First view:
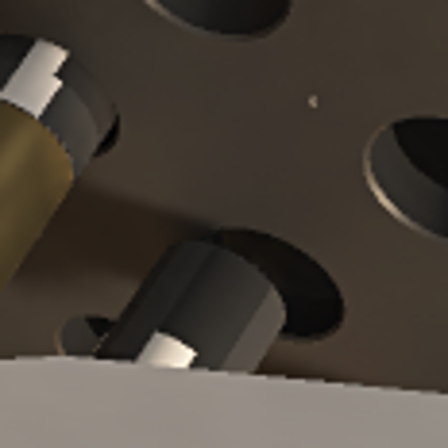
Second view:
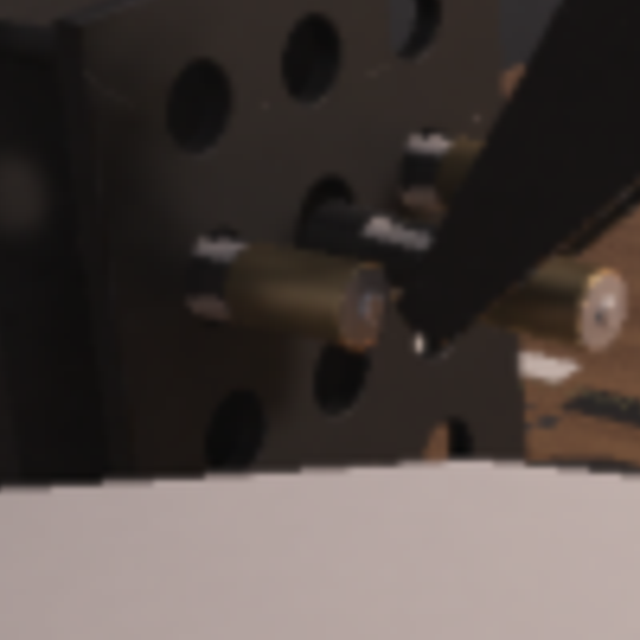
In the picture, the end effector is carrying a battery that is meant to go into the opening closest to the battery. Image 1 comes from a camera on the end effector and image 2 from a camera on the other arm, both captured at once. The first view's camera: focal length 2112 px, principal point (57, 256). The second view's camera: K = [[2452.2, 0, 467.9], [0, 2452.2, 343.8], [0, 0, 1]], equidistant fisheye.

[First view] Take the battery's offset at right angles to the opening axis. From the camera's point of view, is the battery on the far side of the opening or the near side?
The far side
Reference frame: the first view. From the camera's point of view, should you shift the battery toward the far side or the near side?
The near side
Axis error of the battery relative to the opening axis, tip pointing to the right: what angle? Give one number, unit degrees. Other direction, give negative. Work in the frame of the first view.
3
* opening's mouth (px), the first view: (267, 286)
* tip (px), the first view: (224, 286)
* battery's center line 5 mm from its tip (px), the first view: (192, 334)
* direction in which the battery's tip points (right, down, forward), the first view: [0.50, -0.70, 0.50]
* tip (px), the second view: (325, 239)
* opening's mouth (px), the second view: (327, 221)
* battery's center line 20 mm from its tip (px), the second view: (446, 271)
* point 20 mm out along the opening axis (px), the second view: (450, 243)
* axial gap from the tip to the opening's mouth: 1 mm
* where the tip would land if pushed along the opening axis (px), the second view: (317, 238)
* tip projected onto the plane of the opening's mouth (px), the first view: (232, 273)
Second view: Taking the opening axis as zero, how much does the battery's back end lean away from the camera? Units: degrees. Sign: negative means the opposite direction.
-1
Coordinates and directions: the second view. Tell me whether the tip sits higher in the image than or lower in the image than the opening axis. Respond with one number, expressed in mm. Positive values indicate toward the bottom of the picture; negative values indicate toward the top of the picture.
2
